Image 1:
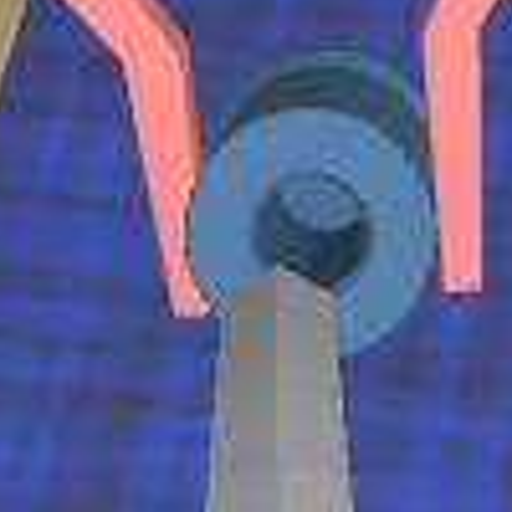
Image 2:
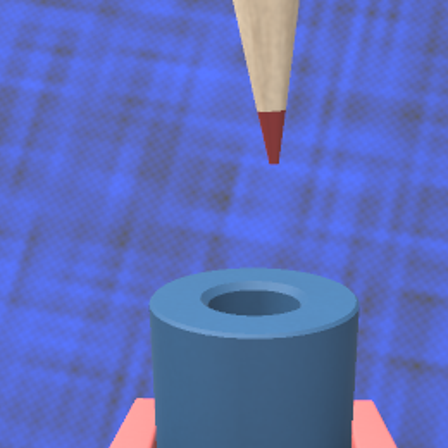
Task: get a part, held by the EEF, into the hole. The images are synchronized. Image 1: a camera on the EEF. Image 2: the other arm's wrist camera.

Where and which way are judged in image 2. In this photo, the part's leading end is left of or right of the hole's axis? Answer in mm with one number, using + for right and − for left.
2.2

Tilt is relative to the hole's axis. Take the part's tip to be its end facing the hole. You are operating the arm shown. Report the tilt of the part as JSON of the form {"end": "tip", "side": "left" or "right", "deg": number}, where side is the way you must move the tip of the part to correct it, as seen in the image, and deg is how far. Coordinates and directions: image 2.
{"end": "tip", "side": "left", "deg": 3}

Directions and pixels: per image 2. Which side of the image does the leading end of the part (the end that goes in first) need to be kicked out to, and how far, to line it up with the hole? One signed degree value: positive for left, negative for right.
3°
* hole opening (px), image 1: [308, 236]
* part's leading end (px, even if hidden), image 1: [278, 271]
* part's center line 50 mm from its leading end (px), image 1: [278, 402]
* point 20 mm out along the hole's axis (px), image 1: [297, 272]
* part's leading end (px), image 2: [274, 163]
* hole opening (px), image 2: [254, 297]
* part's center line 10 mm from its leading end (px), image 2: [269, 69]
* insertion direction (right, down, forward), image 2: [0.00, 0.90, 0.44]
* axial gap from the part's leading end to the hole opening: 15.8 mm
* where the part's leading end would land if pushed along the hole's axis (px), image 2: [272, 296]
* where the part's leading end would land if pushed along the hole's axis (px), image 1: [287, 244]

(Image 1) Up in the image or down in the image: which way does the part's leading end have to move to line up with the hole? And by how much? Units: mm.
up, 0.7 mm
